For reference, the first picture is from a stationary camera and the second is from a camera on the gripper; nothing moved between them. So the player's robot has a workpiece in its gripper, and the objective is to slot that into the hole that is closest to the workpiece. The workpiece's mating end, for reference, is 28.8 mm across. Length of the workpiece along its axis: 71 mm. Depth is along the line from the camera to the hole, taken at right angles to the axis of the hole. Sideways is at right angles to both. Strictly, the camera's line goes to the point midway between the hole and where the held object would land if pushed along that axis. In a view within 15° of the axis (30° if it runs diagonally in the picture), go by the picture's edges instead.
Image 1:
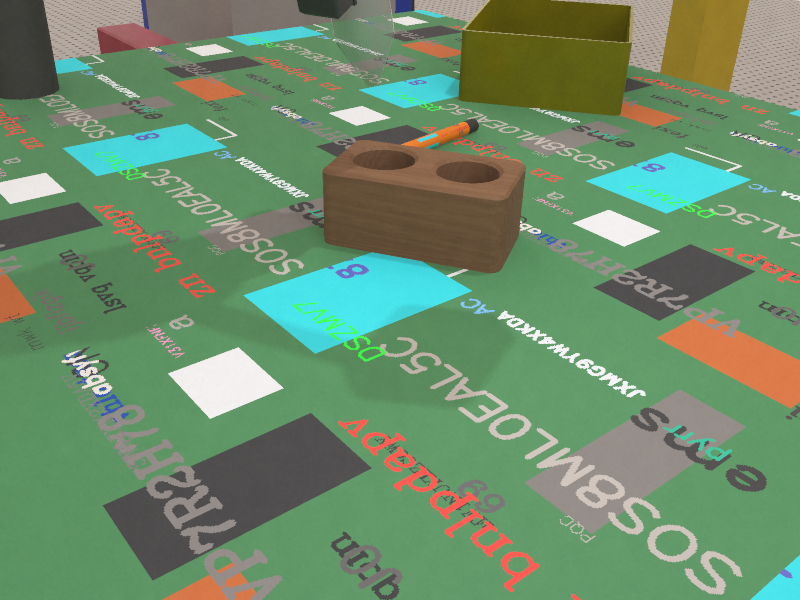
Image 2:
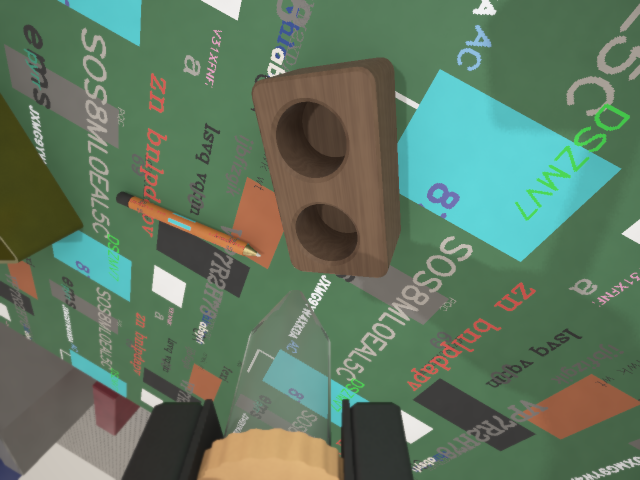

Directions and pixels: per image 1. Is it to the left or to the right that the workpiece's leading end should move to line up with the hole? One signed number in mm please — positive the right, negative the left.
+6.3
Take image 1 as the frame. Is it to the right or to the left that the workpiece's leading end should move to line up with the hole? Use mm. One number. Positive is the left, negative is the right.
-6.3
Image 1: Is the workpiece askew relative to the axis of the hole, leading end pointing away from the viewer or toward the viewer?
away
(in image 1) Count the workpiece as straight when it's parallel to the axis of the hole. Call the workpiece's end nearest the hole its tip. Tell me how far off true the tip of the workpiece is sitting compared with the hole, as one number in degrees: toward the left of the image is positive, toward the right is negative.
-9°
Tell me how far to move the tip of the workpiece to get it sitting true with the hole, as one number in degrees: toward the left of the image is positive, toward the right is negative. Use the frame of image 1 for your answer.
9°
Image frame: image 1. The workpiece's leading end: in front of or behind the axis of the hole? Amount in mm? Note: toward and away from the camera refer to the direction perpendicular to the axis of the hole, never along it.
2.2 mm behind
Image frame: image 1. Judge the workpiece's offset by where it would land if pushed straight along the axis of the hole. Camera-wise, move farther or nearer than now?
Nearer
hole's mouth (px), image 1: (384, 157)
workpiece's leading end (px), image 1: (372, 82)
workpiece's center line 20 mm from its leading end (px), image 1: (366, 46)
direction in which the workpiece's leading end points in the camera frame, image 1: [0.12, 0.67, 0.73]
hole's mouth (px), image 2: (324, 235)
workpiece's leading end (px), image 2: (295, 296)
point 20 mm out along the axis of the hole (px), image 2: (309, 257)
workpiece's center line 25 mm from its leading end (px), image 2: (289, 343)
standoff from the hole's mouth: 38.8 mm
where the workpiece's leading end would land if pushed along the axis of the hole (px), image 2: (326, 247)
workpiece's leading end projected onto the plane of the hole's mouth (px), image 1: (372, 155)
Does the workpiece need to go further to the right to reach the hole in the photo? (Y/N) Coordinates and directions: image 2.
N
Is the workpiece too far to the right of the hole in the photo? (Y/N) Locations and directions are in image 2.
Y
